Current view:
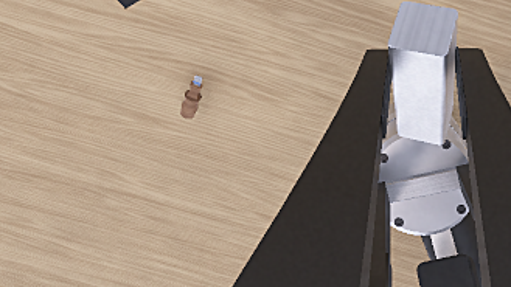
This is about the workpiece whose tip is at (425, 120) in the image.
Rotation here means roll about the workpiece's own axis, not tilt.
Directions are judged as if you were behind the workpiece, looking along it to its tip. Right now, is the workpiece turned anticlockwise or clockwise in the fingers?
clockwise
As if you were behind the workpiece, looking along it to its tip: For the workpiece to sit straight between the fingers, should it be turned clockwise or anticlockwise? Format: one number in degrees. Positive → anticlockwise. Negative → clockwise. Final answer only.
13
